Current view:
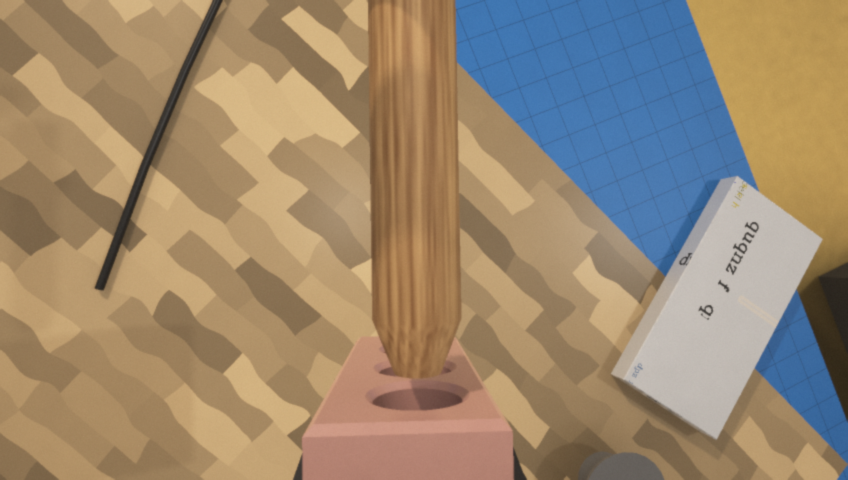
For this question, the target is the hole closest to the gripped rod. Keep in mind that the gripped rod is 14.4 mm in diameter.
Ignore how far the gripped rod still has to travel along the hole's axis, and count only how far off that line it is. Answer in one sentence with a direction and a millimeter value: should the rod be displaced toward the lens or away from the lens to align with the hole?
It should be displaced 2 mm away from the lens.
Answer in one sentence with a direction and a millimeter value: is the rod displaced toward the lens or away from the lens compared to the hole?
It is displaced 2 mm toward the lens.
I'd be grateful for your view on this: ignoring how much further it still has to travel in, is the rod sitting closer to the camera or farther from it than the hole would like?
closer
